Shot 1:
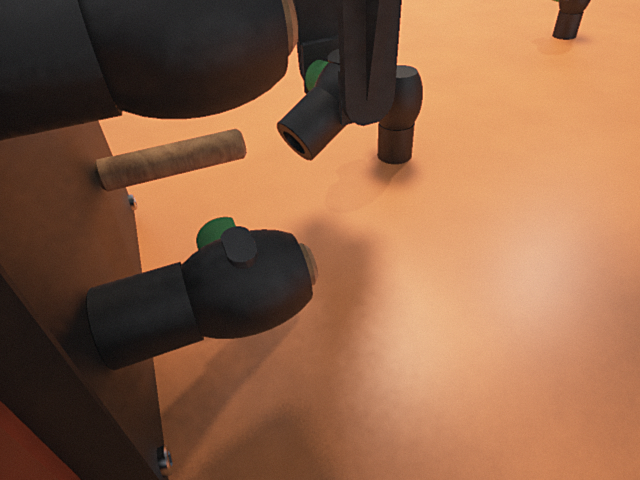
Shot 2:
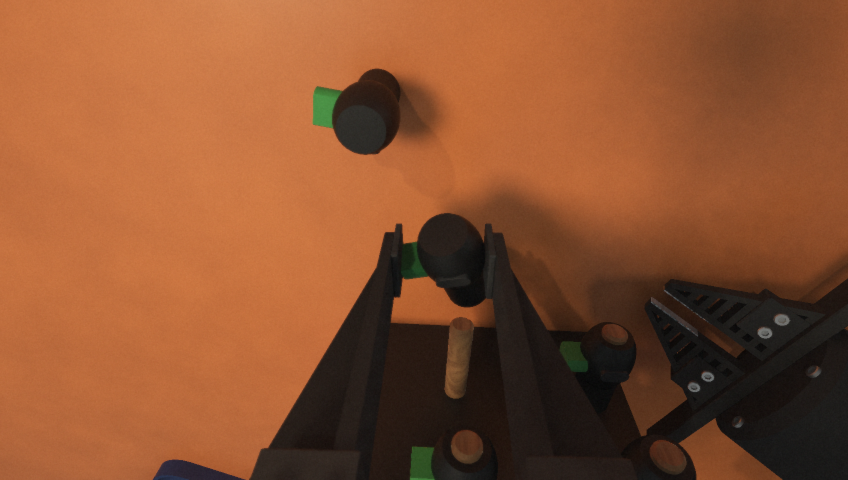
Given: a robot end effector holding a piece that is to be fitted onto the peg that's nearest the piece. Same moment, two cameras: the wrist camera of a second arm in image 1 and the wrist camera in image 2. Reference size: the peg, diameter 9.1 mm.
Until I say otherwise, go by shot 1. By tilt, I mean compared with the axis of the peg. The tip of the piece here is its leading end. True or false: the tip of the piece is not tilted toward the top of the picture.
True

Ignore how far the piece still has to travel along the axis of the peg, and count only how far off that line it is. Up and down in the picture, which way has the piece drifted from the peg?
Down

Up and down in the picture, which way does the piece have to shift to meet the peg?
Up

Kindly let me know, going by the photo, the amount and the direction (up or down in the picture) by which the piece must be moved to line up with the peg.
Up, 3 mm
